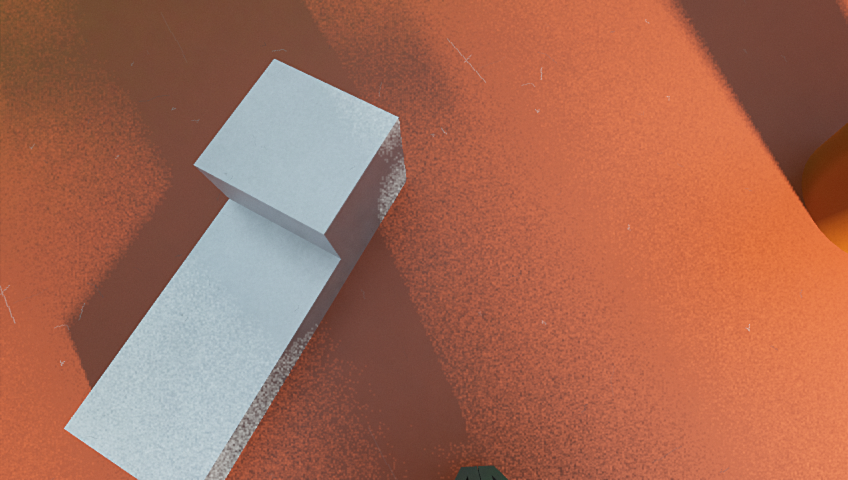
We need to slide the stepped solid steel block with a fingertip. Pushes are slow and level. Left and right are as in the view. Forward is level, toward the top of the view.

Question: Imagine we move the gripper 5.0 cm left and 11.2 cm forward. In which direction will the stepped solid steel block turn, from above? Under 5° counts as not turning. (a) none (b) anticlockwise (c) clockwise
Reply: b

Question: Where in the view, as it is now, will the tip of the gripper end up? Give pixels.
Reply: [311, 95]

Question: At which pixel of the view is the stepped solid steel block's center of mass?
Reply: [273, 250]

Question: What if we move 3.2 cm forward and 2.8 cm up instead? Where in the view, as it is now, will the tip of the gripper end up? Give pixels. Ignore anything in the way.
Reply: [484, 332]

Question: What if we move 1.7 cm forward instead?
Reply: [475, 402]

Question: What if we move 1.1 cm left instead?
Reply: [432, 473]

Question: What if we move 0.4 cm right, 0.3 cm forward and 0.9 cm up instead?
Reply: [497, 469]
